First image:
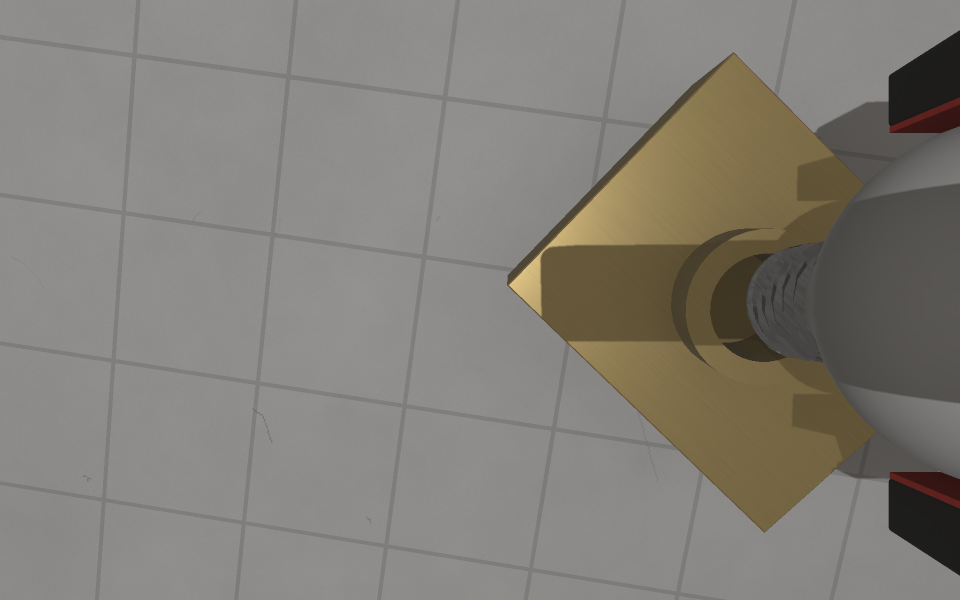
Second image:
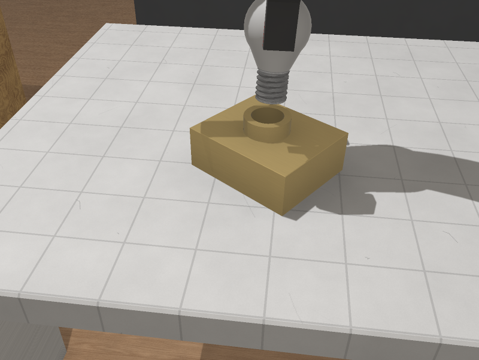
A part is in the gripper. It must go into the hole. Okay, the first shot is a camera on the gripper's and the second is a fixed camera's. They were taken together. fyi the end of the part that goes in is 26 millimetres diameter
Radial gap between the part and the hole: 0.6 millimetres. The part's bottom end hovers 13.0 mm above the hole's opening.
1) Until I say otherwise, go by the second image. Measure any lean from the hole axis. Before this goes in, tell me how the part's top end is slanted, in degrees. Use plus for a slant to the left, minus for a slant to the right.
-2°

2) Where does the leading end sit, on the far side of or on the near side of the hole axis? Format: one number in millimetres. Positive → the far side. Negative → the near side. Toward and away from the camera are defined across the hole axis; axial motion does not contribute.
+3

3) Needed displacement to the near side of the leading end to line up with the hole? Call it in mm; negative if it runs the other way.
+3

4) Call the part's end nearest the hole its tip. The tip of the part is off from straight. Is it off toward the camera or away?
toward
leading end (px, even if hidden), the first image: (800, 301)
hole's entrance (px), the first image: (765, 308)
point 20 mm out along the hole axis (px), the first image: (805, 320)
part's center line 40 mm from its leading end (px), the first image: (933, 302)
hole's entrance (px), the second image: (267, 115)
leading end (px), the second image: (270, 99)
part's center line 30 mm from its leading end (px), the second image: (274, 62)
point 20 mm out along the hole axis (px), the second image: (268, 92)
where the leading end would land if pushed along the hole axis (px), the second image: (269, 113)
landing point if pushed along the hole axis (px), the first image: (775, 295)

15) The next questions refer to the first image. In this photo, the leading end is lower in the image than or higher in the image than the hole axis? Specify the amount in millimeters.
higher, 4 mm
